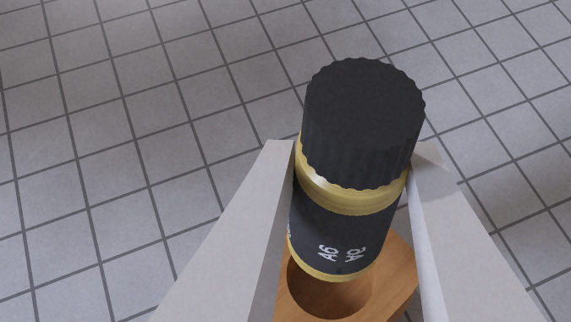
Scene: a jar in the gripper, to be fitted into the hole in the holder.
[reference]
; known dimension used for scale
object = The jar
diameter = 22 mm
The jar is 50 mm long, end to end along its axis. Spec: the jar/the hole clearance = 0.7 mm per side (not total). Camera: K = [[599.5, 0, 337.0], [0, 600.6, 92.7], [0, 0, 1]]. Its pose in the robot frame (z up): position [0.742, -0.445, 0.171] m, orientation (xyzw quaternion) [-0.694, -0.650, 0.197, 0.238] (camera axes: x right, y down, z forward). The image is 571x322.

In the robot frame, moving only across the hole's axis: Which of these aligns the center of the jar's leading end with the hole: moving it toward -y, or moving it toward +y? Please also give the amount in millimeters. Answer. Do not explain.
-y, 0.1 mm

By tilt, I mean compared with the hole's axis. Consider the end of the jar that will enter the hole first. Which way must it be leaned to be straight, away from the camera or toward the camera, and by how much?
Away from the camera, 5.9°

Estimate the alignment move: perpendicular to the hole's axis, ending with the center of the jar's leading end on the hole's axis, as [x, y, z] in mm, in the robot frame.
[0.6, -0.1, 0.0]

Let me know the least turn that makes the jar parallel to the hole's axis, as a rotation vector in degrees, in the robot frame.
[5, 5, 0]

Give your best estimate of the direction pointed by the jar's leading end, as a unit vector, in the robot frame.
[0.09, -0.09, -0.99]

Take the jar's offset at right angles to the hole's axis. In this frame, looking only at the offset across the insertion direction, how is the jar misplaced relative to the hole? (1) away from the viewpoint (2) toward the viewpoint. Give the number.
1

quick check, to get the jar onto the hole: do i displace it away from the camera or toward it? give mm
toward the camera, 0.6 mm

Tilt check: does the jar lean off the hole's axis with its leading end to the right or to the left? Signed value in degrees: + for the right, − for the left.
-4.1

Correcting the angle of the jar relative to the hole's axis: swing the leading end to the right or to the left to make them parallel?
right
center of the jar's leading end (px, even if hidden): (333, 240)
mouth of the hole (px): (331, 273)
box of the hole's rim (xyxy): [286, 231, 376, 319]
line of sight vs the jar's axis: 28.4 degrees
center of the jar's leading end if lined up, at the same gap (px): (333, 243)
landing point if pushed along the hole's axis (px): (331, 271)
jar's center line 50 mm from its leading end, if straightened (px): (343, 124)
